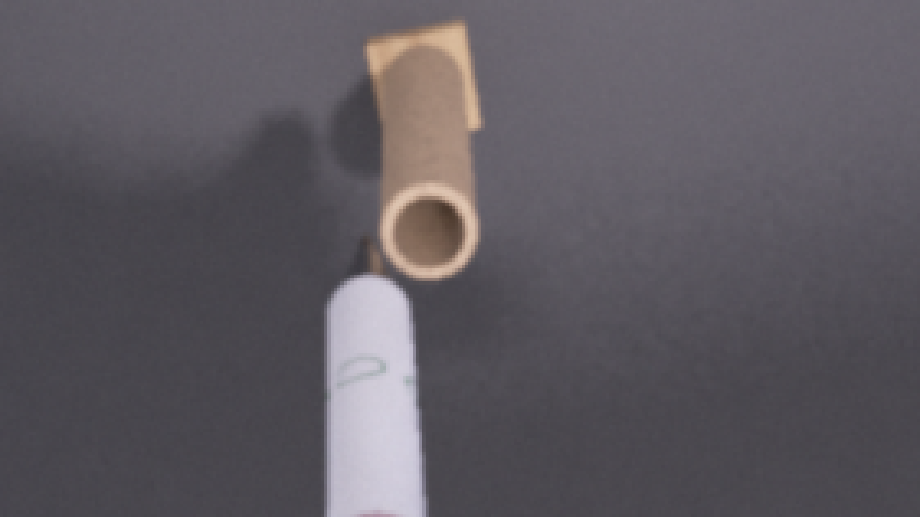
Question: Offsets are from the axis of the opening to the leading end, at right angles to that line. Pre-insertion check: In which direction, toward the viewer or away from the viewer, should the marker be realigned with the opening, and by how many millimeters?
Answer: Away from the viewer, 2.7 mm
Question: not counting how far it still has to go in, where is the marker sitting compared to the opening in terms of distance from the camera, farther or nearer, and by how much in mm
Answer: nearer, 2.7 mm
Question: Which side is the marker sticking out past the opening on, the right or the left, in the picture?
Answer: left
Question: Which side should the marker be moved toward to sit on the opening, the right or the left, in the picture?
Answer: right
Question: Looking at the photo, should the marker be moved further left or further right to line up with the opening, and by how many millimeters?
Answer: Further right, 9.6 mm
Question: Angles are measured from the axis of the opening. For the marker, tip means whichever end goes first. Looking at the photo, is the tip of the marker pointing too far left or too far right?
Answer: It's pointing too far left.
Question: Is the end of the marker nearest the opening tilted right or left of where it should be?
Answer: left
